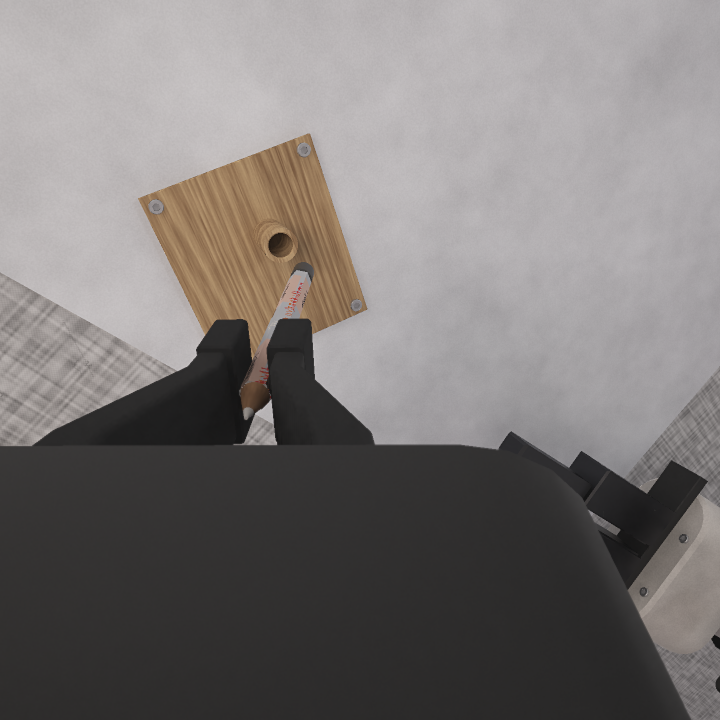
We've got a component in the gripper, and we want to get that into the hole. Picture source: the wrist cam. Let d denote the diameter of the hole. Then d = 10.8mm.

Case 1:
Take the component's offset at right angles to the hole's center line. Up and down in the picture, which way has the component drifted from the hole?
Down

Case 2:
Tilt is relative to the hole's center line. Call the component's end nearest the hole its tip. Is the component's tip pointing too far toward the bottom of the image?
No

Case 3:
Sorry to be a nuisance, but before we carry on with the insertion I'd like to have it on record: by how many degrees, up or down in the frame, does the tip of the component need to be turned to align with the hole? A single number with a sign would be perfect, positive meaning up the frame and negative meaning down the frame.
-2°

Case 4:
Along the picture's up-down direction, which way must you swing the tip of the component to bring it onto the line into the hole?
Downward

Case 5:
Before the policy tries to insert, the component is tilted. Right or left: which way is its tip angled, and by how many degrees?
Right, 22 degrees

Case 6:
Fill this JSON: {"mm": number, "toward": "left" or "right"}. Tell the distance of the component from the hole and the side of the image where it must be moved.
{"mm": 0.9, "toward": "right"}

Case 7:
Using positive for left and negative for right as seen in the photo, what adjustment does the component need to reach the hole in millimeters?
-0.9 mm
